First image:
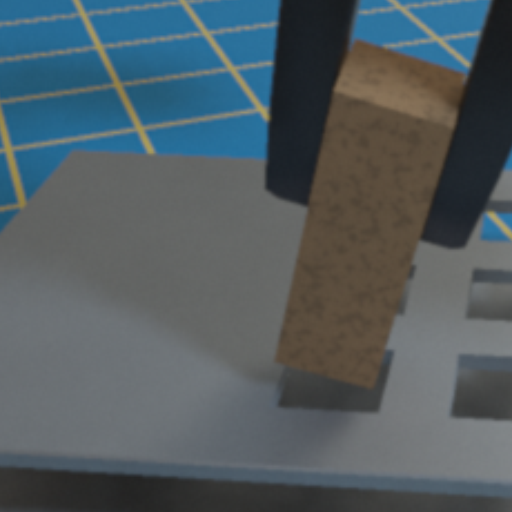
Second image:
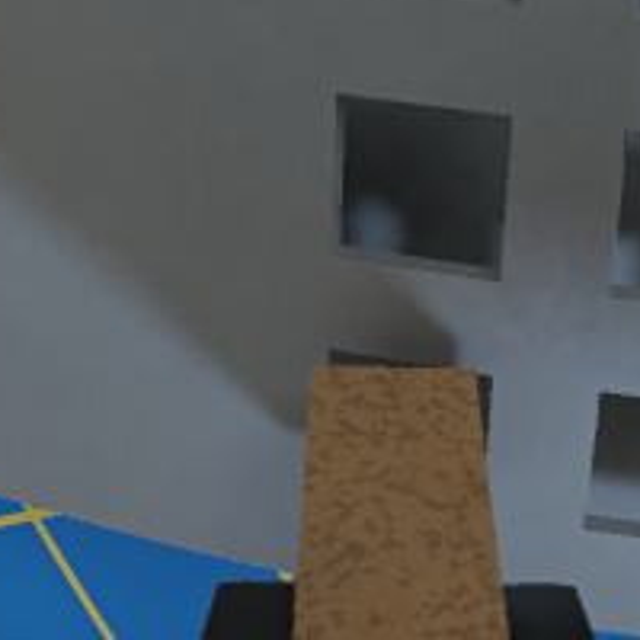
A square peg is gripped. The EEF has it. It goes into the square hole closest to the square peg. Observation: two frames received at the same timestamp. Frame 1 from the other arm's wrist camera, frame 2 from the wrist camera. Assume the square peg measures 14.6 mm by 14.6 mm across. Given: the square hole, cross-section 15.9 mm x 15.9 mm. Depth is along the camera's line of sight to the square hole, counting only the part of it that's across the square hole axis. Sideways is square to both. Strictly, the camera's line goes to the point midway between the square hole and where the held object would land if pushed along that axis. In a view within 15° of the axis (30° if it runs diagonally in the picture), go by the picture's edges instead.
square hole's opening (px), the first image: (334, 377)
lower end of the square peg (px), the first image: (333, 343)
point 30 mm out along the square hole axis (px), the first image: (317, 193)
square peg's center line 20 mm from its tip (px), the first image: (361, 236)
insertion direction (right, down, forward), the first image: [-0.01, 0.80, 0.61]
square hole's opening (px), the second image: (406, 433)
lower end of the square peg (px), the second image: (391, 431)
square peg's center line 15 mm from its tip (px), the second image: (394, 535)
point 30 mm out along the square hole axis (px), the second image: (305, 619)
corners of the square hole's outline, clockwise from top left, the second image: (328, 348), (493, 376), (482, 514), (325, 485)
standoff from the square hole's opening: 4.3 mm
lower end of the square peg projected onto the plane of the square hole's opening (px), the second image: (403, 410)
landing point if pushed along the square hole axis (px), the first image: (335, 367)

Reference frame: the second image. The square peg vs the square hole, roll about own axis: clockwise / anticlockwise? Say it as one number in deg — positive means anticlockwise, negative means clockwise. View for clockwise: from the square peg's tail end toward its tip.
1

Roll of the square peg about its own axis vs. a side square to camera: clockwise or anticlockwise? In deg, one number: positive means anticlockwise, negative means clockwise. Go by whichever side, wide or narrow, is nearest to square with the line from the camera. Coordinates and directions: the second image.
-2

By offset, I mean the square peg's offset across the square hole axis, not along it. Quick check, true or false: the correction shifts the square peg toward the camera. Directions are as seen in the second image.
False

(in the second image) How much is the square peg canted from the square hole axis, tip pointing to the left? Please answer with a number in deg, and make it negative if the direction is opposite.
17

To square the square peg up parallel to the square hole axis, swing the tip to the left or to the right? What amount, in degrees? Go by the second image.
17 deg right

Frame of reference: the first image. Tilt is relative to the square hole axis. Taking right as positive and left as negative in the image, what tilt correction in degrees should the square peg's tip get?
15°

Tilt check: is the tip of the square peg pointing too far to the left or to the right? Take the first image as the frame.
left

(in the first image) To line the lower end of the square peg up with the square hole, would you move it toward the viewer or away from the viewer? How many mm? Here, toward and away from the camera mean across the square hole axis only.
2.6 mm toward

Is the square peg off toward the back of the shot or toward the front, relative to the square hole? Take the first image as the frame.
Toward the back
